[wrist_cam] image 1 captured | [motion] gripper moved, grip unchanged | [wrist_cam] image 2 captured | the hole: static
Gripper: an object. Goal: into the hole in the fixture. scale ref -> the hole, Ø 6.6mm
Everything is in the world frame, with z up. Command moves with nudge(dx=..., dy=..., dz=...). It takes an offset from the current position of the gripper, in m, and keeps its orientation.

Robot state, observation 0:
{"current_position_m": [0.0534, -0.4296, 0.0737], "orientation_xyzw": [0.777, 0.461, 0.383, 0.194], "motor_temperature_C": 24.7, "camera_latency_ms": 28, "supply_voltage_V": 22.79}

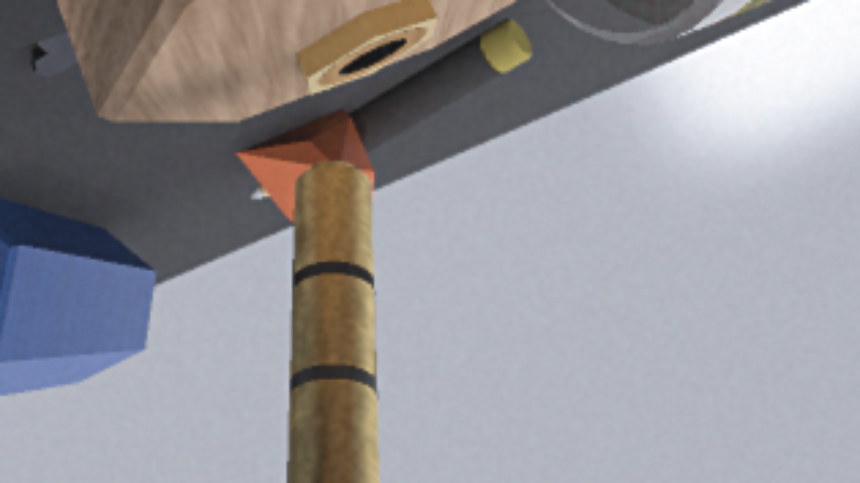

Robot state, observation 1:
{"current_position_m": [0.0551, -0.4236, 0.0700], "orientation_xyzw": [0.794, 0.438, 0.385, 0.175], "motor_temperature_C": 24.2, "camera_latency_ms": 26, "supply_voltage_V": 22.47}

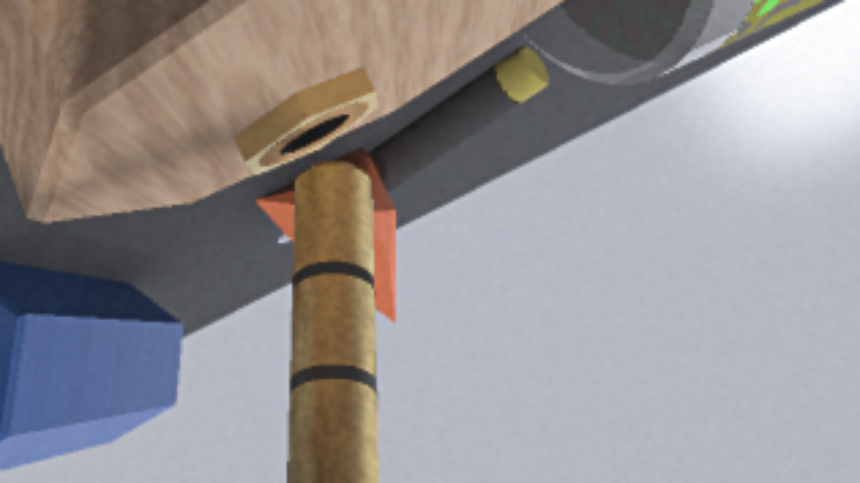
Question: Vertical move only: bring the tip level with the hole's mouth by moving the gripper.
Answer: nudge(dx=0.0000, dy=0.0000, dz=-0.0037)

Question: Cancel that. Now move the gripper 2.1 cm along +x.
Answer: nudge(dx=0.0210, dy=0.0000, dz=0.0000)

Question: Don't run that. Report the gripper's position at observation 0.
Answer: [0.0534, -0.4296, 0.0737]

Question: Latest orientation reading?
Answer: [0.794, 0.438, 0.385, 0.175]
